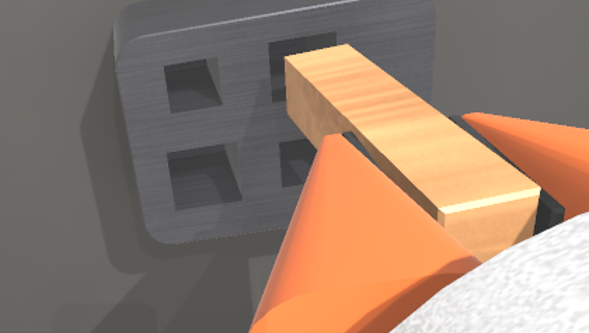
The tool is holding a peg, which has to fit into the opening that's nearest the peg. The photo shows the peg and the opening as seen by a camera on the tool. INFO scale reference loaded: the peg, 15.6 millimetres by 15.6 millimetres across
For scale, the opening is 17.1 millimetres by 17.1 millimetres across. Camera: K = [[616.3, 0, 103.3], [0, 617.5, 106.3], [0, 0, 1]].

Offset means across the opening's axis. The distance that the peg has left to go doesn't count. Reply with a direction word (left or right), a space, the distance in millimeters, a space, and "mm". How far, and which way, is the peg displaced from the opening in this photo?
right 1 mm
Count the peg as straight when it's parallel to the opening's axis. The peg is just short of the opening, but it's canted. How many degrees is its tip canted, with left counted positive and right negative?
+5°
